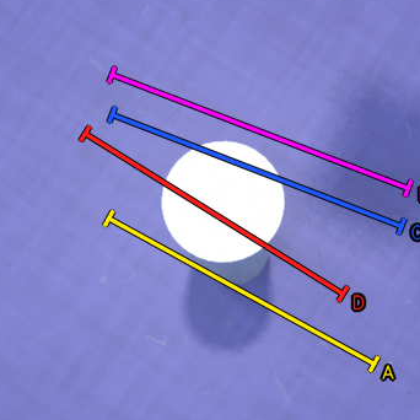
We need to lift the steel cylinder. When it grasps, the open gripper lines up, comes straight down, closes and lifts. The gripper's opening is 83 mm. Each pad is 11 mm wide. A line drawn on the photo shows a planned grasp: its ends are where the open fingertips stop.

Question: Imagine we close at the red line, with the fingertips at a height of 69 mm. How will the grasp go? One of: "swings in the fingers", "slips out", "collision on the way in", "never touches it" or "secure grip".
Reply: secure grip
